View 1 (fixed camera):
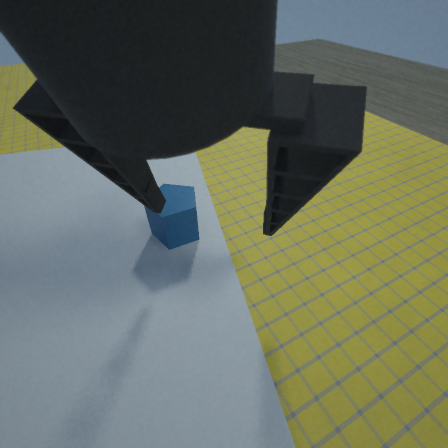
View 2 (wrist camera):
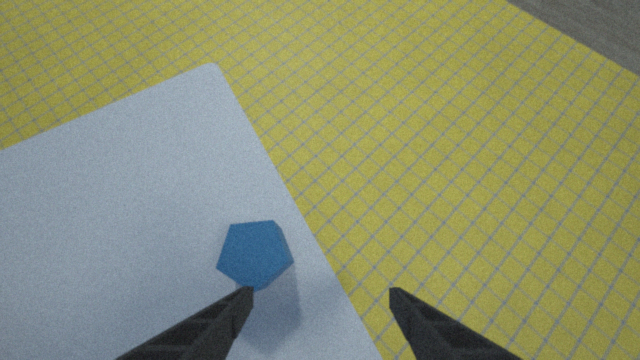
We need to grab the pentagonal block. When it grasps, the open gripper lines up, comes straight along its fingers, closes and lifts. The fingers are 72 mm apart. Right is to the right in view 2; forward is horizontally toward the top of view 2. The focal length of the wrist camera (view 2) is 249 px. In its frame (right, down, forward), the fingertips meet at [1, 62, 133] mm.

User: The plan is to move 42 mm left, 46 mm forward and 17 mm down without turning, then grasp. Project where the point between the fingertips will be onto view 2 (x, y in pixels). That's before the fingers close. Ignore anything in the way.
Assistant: [257, 218]

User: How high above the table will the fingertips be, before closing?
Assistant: 30 mm

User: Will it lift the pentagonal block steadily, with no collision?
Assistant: Yes.

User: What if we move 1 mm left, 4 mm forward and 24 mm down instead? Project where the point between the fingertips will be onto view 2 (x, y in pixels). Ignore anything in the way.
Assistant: [319, 284]

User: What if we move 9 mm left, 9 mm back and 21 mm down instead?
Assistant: [307, 309]

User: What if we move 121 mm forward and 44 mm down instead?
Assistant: [321, 137]
